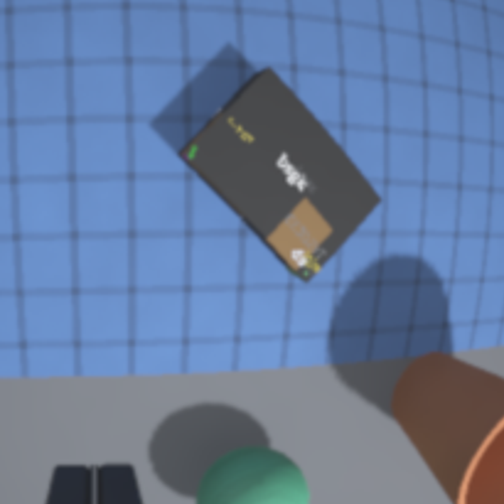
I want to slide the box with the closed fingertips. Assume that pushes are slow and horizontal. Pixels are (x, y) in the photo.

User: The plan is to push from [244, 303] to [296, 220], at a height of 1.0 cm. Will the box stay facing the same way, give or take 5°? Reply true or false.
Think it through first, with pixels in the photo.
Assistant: In the photo, it goes mostly up.
The center of mass is at [283, 175].
The push's line passes right of the center of mass.
Pushing up, right of the center of mass, turns it counterclockwise.
Answer: false
